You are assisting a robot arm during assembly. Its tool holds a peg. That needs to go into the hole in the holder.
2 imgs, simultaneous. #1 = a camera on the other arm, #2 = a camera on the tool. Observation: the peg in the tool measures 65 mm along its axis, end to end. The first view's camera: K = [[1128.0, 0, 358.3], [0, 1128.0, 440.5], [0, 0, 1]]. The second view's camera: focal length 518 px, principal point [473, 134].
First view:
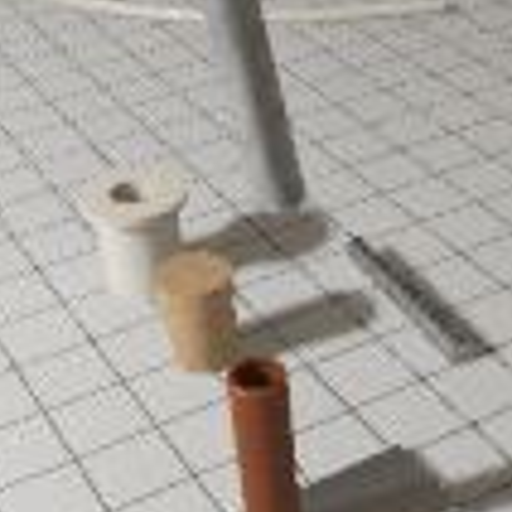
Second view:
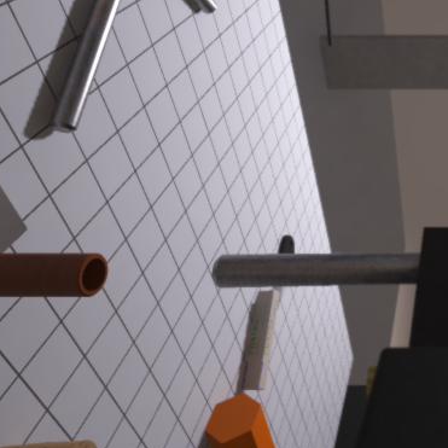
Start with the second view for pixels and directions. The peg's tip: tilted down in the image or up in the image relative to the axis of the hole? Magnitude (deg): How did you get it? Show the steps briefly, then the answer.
Tip at [215, 271]
30 mm back along its center line: [349, 269]
If it were straight, that would be at [346, 271]
The difference has a component of 2.0 px up in the image
At about 4.41 px/mm, that's 2.0 / 4.41 = 0.5 mm
Its tail end leans asin(0.5 / 30) = 1° that way, so its tip points down in the image
=> Down, 1°
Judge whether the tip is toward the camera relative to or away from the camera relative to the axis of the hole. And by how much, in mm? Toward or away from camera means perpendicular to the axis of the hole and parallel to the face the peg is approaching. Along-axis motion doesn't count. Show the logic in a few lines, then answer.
The second view: tip at [215, 271], hole at [94, 274]
The first view: tip at [283, 205], hole at [256, 374]
Let g be the gap along the axis, d the offset away from the second view's camera, and s the offset downward in the second view
s ≈ -0.8 mm
In the second view it looks 22.8 mm out along the axis: 0.82 g + 0.58 d = 22.8
In the first view it looks 6.8 mm across the axis (right is positive): -0.91 d + 0.41 s = 6.8
Solving: g = 33.3 mm, d = -7.8 mm
=> Toward, 7.8 mm
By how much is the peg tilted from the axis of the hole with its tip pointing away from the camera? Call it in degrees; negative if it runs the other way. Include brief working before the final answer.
Tip at [215, 271]
30 mm back along its center line: [349, 269]
If it were straight, that would be at [346, 271]
The difference has a component of 4.7 px away from the camera
At about 1.0 px/mm, that's 4.7 / 1.0 = 4.7 mm
Its tail end leans asin(4.7 / 30) = 9° that way, so its tip points toward the camera
=> -9
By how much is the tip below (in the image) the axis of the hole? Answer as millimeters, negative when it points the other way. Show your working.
Tip at [215, 271], hole at [94, 274]
Gap along the axis ≈ 33.4 mm
Pushed straight in, it lands at [71, 271]
Its miss has a component of 3.7 px up in the image
Scale that way ≈ 4.44 px/mm
Offset = 3.7 / 4.44 = 0.8 mm
=> -0.8
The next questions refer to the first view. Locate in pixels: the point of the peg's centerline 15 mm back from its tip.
[258, 108]
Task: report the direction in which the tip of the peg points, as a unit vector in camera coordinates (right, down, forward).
[0.19, 0.75, 0.63]
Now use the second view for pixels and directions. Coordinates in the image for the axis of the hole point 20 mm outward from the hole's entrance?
[176, 274]
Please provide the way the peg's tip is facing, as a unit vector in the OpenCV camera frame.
[-0.99, -0.03, -0.16]
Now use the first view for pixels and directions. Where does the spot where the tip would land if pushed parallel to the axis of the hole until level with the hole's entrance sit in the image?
[299, 384]
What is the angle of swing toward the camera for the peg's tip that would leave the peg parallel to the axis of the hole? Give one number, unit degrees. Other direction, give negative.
-3
